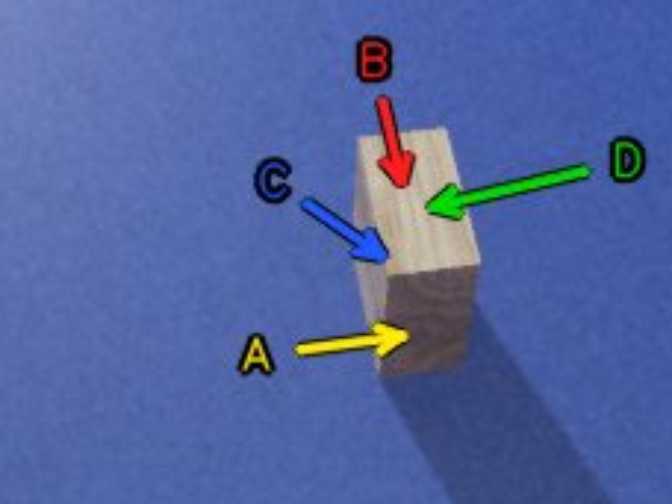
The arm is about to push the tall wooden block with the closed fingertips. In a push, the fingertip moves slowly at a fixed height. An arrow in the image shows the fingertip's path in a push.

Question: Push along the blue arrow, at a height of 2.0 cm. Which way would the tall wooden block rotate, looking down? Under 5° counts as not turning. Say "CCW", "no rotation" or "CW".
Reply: CW
